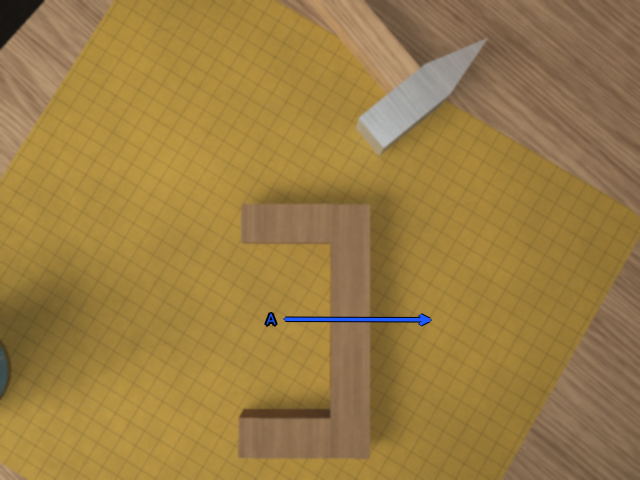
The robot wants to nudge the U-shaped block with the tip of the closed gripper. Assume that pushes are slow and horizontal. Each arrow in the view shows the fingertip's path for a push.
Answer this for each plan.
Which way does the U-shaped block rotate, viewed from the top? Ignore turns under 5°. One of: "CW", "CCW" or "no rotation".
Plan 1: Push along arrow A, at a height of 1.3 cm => CW
